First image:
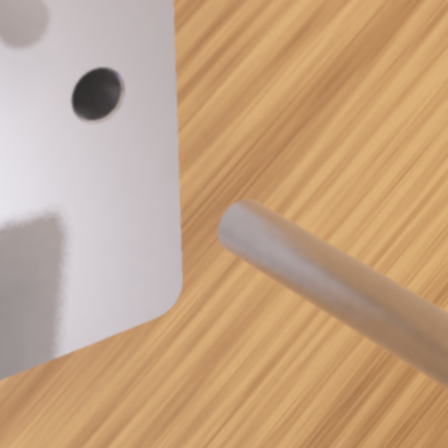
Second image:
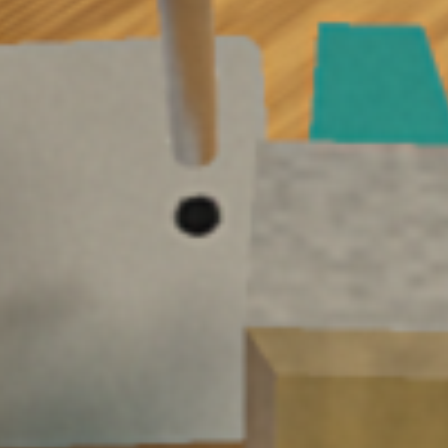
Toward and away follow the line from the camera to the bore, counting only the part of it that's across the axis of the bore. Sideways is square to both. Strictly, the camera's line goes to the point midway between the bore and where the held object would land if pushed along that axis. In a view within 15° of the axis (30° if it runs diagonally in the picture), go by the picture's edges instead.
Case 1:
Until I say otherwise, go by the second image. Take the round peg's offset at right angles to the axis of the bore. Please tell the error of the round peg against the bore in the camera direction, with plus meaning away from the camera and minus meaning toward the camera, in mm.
-5.2 mm

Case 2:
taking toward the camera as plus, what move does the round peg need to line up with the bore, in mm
-5.2 mm

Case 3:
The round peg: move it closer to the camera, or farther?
Farther

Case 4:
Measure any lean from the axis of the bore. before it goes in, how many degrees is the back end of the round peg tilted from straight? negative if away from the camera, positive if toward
-3°

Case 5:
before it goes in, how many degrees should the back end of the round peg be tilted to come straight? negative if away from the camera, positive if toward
+3°

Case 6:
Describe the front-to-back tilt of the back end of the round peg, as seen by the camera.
Leaning away from the camera
